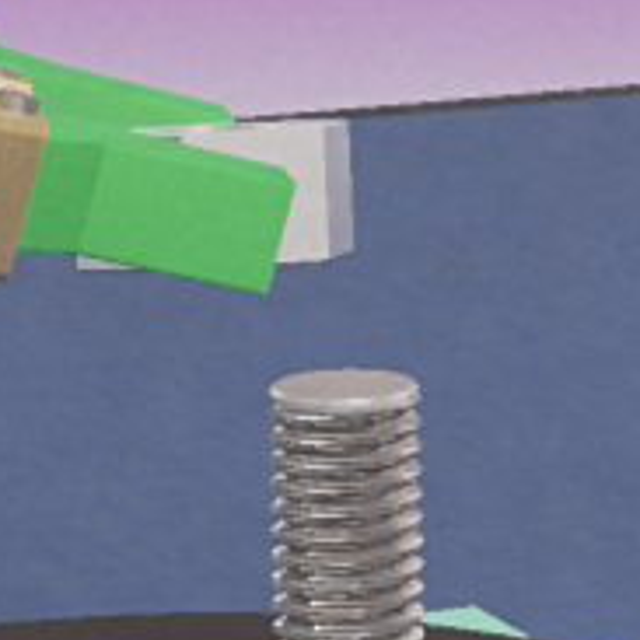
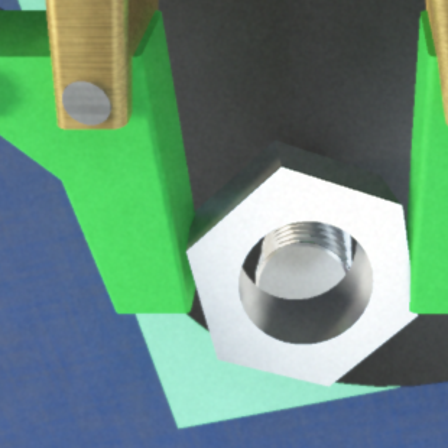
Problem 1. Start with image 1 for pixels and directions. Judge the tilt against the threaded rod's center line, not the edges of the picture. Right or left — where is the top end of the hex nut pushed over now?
It is pushed over to the left.

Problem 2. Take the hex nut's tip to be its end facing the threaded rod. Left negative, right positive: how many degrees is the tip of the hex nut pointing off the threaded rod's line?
2°

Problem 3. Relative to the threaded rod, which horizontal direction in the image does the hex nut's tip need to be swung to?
Left

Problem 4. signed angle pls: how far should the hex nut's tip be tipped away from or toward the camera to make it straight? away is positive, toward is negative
+7°

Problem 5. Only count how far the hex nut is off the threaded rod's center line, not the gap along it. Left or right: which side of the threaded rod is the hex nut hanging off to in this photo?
left

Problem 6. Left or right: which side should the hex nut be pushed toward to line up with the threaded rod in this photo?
right

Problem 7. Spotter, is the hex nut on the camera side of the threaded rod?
Yes
